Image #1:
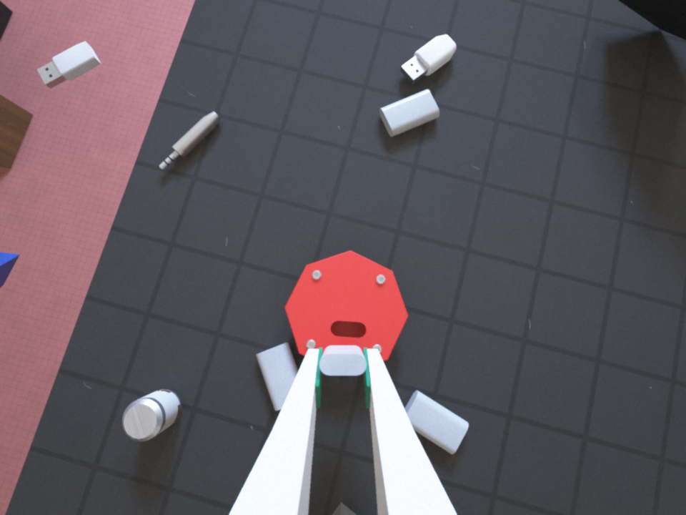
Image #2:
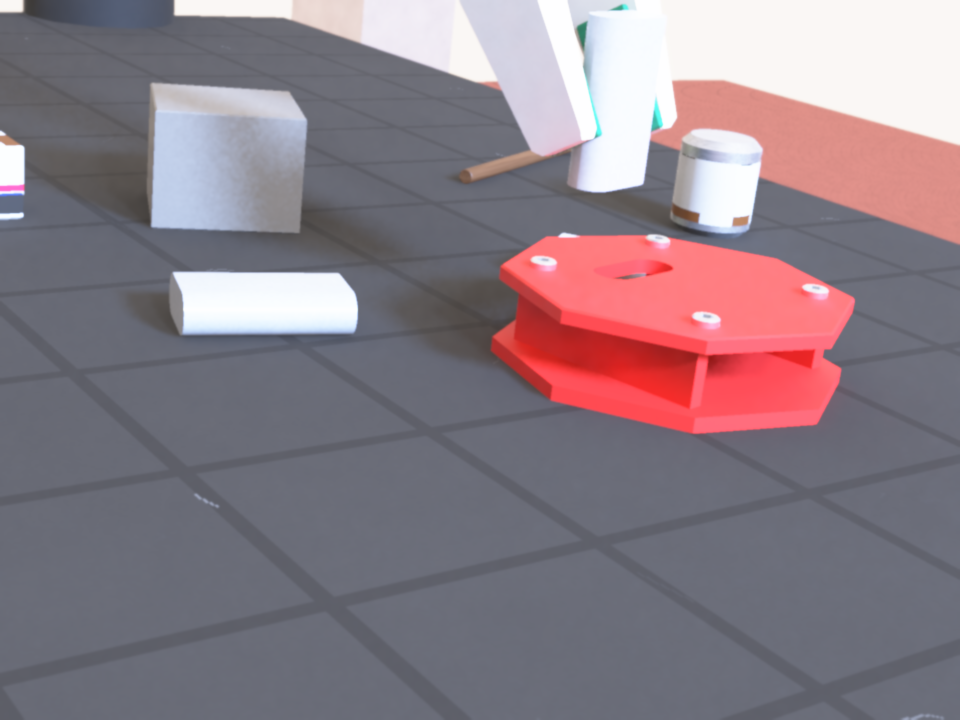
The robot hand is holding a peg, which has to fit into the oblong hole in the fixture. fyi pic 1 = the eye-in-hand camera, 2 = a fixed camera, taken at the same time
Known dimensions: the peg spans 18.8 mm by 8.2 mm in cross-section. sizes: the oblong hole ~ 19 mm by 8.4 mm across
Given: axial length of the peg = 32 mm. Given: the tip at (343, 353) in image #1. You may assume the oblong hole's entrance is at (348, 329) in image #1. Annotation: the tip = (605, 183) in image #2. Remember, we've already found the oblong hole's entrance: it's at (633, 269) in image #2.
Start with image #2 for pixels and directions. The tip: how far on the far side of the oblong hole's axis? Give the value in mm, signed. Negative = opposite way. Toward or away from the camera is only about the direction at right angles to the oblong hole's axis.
8.3
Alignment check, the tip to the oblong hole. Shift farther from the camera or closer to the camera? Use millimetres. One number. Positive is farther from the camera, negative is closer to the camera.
-8.3
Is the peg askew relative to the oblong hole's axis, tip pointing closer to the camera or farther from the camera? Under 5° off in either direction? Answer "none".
none
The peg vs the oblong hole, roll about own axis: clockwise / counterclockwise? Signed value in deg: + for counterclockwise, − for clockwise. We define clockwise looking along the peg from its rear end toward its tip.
4
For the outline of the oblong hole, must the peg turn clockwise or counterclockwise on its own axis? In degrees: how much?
4° clockwise
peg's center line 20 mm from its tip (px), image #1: (343, 360)
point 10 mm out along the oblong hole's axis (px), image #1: (348, 330)
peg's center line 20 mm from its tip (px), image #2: (619, 77)
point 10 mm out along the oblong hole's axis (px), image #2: (641, 217)
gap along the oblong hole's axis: 13.7 mm
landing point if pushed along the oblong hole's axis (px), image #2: (596, 252)
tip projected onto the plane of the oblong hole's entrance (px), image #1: (343, 350)
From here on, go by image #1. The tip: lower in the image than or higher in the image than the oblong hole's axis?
lower
